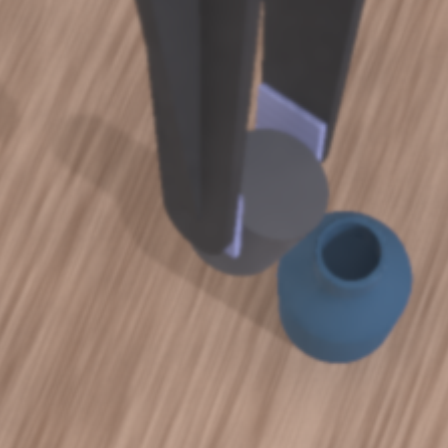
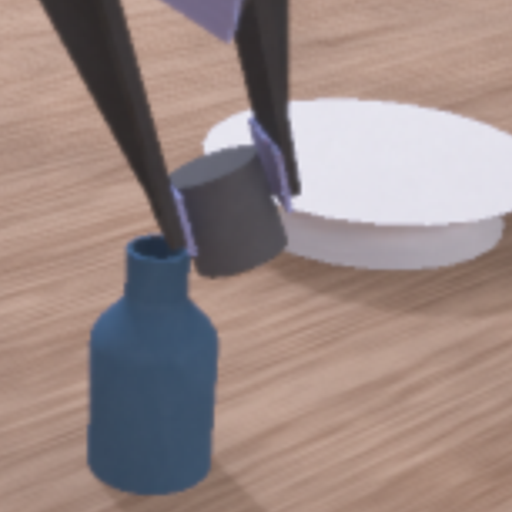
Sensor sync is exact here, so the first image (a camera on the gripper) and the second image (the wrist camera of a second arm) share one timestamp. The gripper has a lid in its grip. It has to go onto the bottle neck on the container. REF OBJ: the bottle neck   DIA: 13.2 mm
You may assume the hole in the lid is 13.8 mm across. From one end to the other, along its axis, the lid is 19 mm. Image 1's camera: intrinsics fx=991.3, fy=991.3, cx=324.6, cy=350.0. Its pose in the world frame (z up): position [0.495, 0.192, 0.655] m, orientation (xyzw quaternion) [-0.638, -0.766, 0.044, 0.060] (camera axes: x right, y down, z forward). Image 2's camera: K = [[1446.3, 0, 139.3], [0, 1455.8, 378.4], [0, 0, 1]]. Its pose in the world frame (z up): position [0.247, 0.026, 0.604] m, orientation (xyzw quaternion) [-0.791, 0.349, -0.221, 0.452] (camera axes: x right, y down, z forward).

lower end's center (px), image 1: (235, 225)
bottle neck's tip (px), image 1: (351, 251)
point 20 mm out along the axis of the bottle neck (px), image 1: (359, 220)
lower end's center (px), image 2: (242, 256)
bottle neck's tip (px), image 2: (158, 247)
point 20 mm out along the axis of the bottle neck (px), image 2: (162, 152)
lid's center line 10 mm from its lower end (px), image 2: (225, 209)
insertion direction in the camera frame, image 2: [-0.03, 0.87, 0.49]
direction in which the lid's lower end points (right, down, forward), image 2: [0.35, 0.86, 0.38]
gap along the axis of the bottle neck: 4.7 mm
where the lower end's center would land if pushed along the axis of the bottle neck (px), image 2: (240, 278)
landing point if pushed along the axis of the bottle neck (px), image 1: (236, 232)
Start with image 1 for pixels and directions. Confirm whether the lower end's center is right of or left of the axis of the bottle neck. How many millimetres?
20.3 mm left
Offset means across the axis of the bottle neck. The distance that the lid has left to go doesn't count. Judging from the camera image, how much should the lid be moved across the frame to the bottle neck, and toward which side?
20.3 mm toward the right
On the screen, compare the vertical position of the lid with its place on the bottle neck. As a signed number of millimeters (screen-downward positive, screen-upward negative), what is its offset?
-3.2 mm
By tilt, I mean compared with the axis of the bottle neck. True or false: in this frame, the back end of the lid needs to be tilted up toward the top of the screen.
False
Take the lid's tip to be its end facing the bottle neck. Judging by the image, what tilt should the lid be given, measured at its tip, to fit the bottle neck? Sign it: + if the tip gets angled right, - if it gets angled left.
22°
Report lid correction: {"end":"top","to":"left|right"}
{"end":"top","to":"left"}
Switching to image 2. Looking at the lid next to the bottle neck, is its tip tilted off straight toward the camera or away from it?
Its tip is tilted off toward the camera.
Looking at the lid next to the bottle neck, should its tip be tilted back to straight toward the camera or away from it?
Its tip should be tilted back away from the camera.
